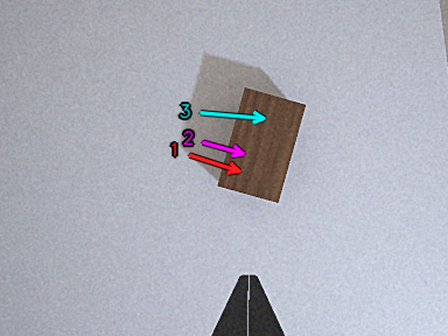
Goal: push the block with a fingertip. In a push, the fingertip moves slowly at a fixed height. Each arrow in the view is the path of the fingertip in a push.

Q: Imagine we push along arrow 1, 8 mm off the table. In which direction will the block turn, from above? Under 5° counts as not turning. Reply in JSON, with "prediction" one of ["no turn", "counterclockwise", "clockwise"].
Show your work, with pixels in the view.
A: The push goes from (190, 155) to (238, 171).
In the view, it goes mostly right.
The center of mass is at (260, 147).
The push's line passes below the center of mass.
Pushing right, below the center of mass, turns it counterclockwise.
Answer: {"prediction": "counterclockwise"}
